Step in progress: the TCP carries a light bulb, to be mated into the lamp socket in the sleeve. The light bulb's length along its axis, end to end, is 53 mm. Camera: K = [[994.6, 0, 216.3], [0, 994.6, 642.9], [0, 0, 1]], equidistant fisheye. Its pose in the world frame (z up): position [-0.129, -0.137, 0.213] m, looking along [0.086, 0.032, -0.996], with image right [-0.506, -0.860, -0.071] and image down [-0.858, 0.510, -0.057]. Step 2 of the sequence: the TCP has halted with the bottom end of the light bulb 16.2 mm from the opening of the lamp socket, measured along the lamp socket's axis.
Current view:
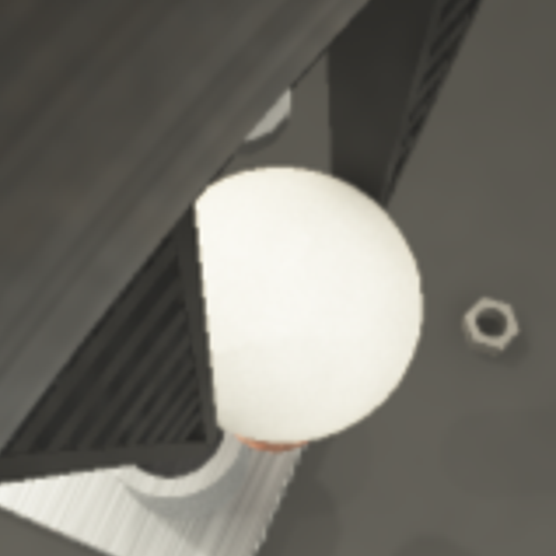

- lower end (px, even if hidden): (274, 401)
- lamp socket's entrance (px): (170, 425)
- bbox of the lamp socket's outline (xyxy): [116, 373, 225, 478]
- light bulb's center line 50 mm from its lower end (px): (285, 255)
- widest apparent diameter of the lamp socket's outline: 109 px
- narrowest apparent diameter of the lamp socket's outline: 103 px
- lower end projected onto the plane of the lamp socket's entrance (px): (276, 430)
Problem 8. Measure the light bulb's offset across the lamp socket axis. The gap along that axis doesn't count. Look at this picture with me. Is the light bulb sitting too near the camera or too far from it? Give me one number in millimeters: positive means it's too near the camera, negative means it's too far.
+5.1 mm
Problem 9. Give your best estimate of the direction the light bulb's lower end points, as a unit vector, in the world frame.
[0.01, 0.04, -1.00]
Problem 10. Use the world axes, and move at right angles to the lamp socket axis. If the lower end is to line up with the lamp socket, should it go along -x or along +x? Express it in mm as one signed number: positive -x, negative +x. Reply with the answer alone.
-10.0
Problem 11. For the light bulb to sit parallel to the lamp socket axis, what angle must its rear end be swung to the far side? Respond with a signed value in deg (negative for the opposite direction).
0
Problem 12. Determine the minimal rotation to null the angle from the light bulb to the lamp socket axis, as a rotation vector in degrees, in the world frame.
[-2, 0, 0]
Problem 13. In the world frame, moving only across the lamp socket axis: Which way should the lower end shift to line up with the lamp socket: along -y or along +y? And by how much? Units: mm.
+y, 14.7 mm
